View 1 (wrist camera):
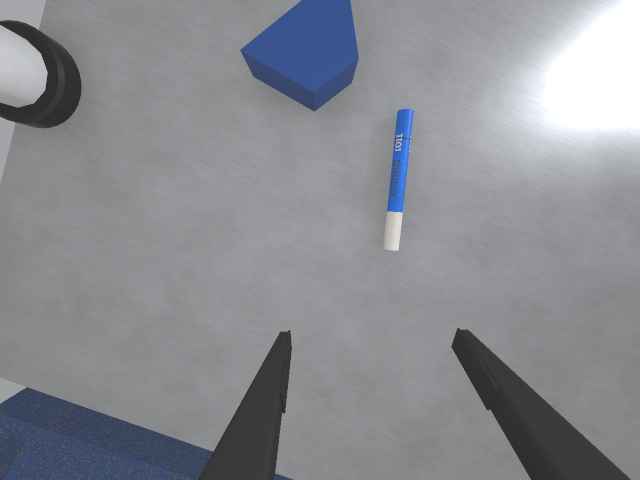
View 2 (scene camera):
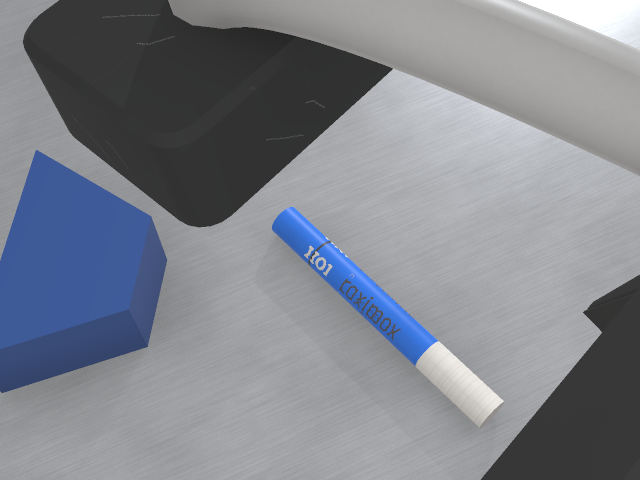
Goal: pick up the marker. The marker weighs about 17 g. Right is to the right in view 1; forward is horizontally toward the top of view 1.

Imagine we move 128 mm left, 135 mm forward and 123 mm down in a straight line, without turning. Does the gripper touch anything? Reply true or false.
false
